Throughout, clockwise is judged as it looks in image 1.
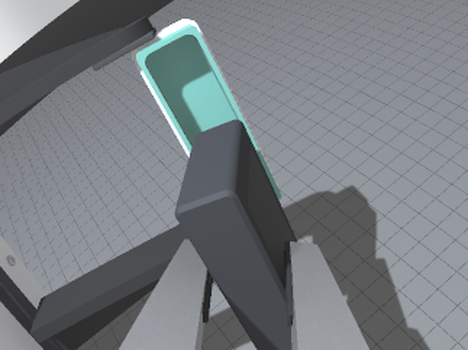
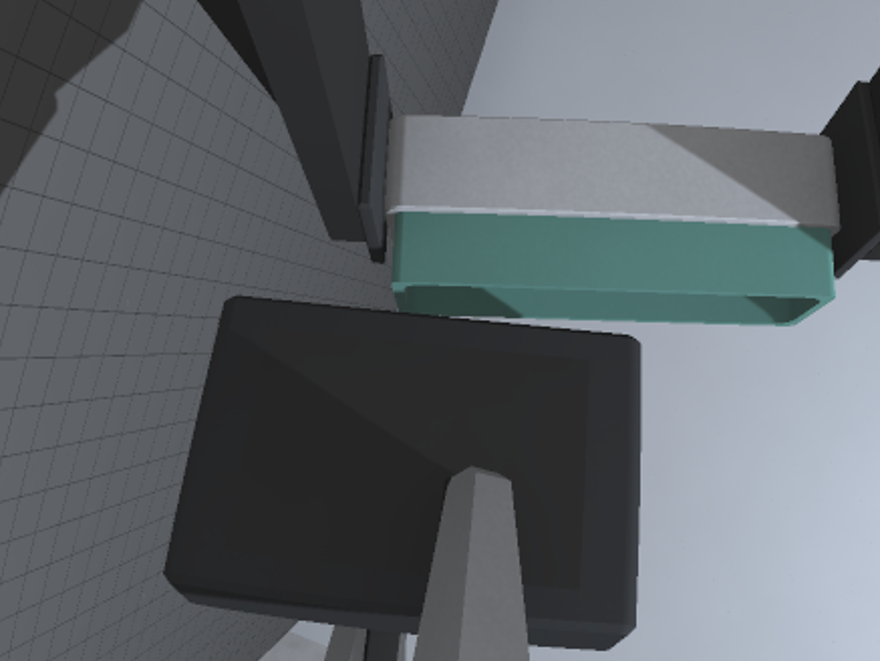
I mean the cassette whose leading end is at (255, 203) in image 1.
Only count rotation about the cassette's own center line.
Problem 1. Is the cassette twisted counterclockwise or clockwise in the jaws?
Counterclockwise
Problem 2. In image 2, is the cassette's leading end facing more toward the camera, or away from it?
Away
